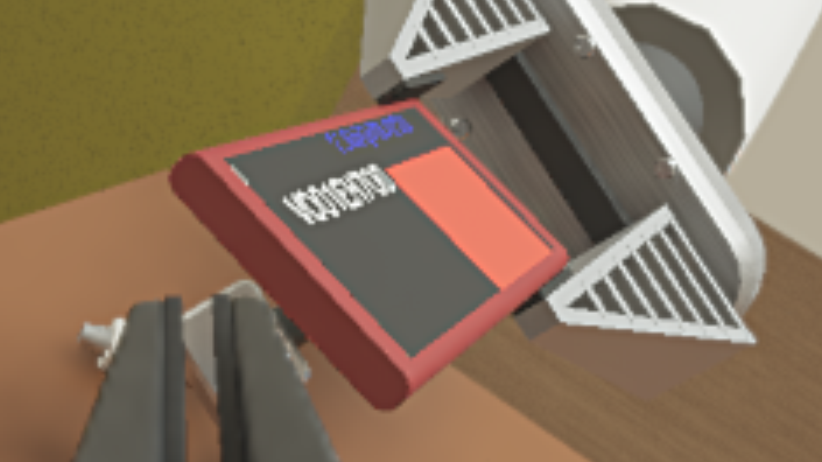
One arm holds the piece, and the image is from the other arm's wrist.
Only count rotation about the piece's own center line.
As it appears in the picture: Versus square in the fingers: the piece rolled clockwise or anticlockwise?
Anticlockwise
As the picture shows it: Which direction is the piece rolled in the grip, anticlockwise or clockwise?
Anticlockwise
